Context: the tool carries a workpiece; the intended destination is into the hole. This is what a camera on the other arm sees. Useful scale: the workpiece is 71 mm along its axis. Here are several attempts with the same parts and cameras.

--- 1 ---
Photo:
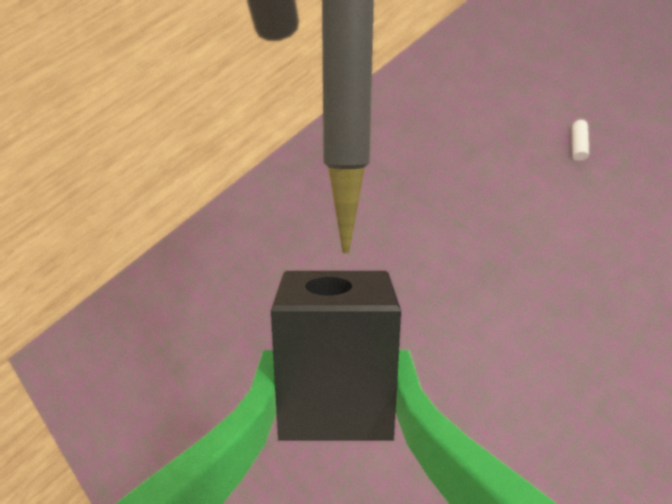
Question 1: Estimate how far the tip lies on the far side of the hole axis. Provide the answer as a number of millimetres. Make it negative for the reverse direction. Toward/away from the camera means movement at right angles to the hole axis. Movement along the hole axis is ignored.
-1
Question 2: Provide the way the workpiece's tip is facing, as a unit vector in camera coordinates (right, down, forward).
[0.00, 0.95, 0.32]

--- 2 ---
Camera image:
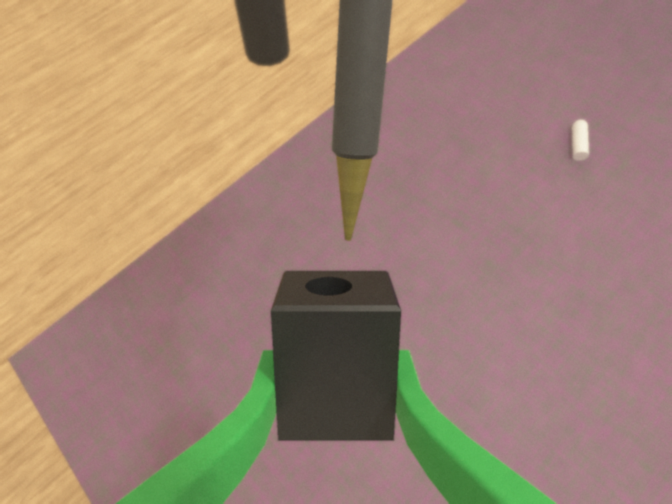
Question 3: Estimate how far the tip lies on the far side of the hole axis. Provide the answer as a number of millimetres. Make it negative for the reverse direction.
1
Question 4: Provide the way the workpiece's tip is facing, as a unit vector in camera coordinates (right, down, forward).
[-0.06, 0.92, 0.39]

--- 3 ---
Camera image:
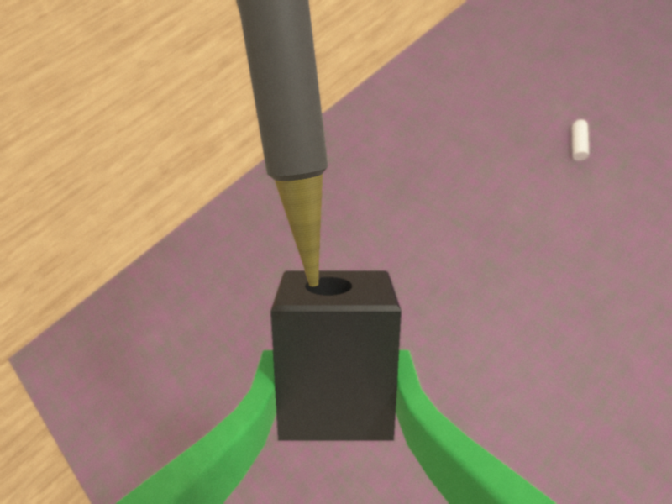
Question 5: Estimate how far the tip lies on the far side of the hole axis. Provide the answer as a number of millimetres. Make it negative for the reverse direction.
-23
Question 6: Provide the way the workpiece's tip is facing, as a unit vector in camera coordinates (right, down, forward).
[0.11, 0.94, 0.34]

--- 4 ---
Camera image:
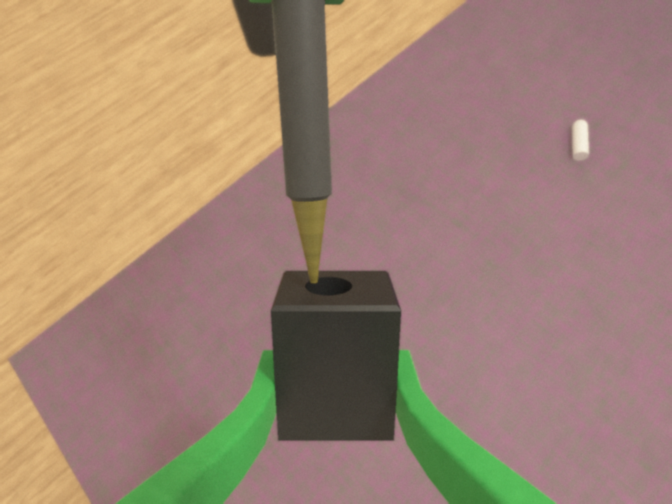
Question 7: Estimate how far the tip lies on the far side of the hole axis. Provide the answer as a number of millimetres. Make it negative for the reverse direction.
-3
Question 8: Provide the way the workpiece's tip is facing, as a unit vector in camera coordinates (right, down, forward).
[0.04, 0.95, 0.30]

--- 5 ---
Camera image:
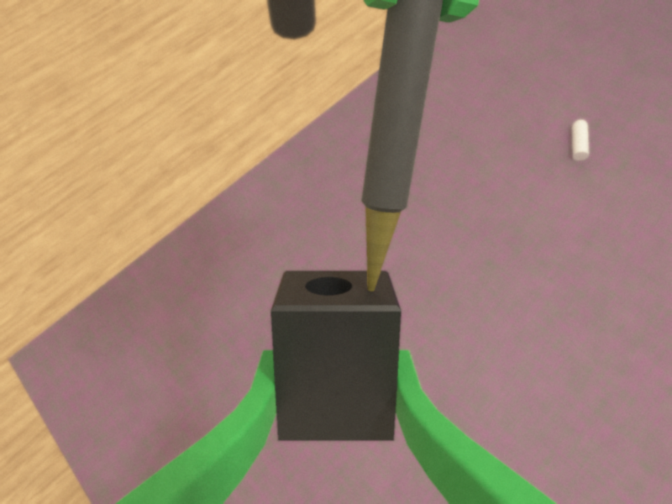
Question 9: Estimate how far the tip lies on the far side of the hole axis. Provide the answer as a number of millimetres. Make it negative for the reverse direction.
-2
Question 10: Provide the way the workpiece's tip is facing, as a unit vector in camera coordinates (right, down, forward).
[-0.11, 0.94, 0.32]

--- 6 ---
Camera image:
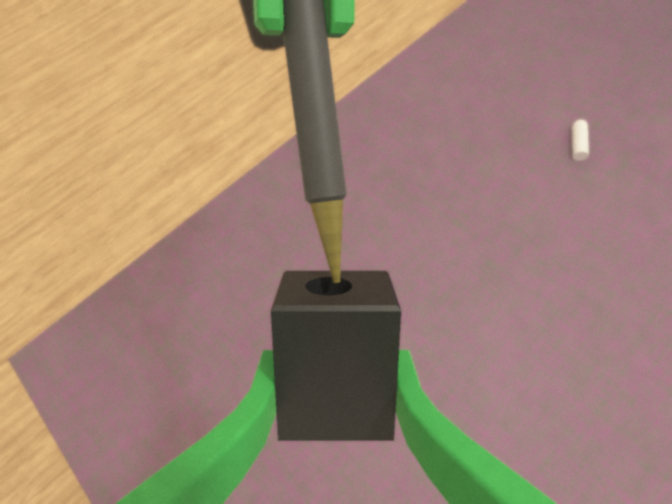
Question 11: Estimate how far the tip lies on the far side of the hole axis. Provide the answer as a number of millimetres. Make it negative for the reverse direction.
2
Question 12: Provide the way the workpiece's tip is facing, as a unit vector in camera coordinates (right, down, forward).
[0.13, 0.99, 0.11]

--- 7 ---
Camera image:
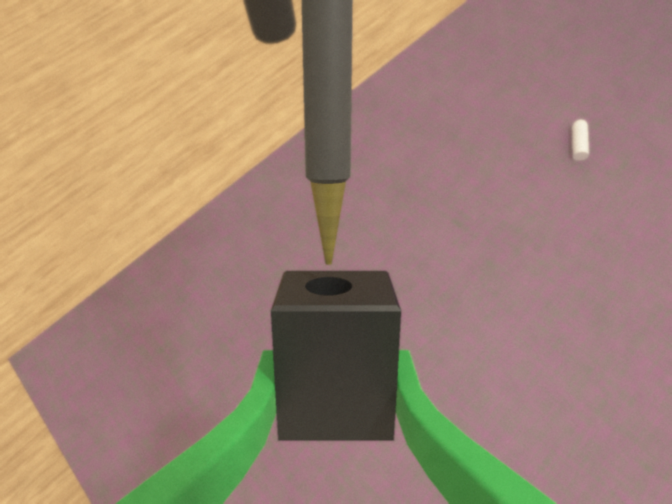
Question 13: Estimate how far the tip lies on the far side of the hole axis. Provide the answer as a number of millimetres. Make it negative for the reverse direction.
0
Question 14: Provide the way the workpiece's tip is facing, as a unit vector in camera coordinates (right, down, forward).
[0.00, 0.95, 0.32]

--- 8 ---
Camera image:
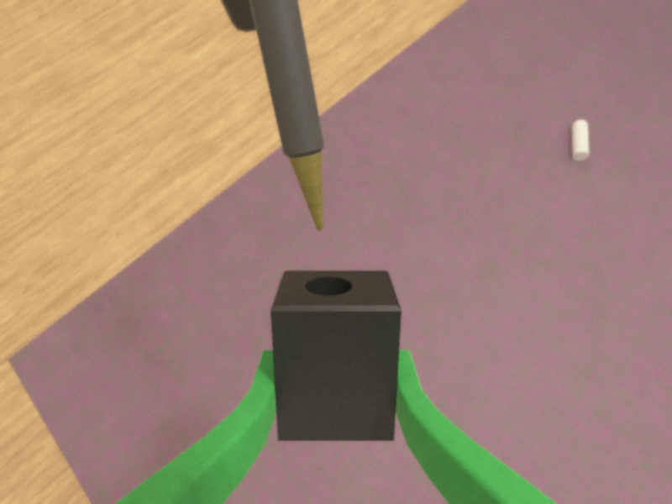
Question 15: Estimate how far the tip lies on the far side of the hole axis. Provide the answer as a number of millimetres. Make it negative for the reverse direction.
11
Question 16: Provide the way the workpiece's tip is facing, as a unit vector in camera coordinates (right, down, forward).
[0.18, 0.91, 0.36]
